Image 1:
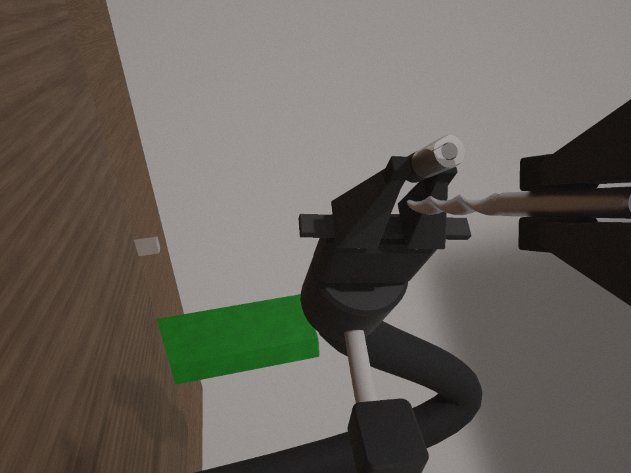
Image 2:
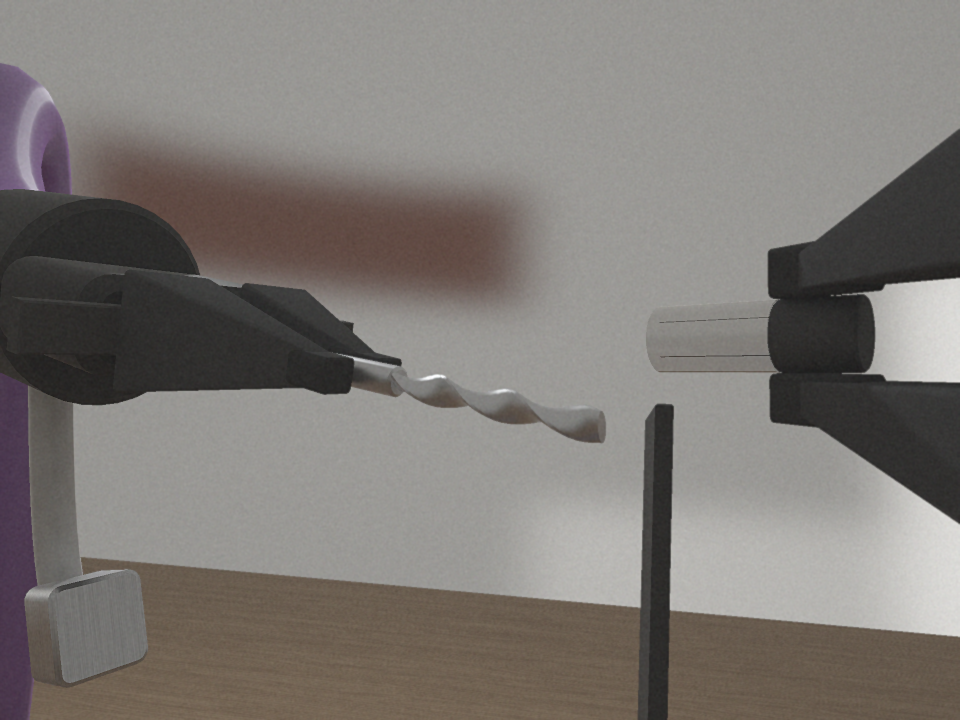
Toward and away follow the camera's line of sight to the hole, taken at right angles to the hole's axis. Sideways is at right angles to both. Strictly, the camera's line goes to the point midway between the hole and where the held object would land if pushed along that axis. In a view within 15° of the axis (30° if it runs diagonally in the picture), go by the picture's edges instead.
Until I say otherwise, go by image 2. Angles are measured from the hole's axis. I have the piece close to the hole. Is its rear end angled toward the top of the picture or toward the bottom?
Top

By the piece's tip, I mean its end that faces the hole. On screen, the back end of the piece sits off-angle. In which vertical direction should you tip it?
Down

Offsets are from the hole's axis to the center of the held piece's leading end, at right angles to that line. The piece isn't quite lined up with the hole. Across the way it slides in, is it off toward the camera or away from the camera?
toward

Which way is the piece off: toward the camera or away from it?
Toward the camera, 21.8 mm.

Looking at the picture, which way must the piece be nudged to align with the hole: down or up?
Up

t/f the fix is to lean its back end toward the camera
false
